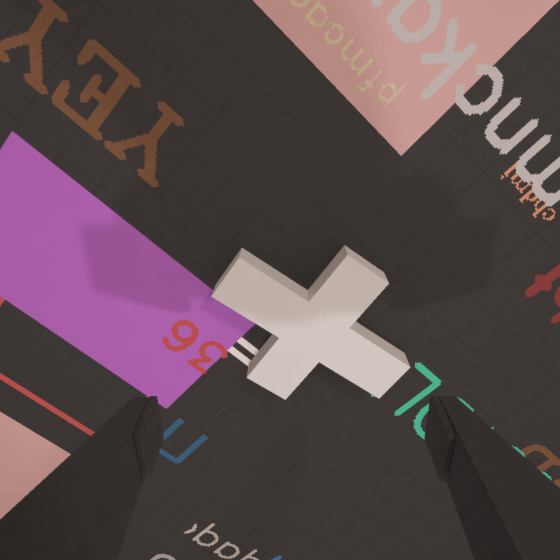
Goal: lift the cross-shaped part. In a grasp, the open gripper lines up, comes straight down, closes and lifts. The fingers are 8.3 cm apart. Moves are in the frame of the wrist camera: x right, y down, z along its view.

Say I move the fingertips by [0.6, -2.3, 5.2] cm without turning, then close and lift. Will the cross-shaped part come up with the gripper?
Yes

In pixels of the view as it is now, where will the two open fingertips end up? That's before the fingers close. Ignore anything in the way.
[206, 327] and [401, 325]

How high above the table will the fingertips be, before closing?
0.7 cm

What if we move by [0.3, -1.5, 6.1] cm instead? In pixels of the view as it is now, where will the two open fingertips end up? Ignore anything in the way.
[203, 343] and [389, 341]
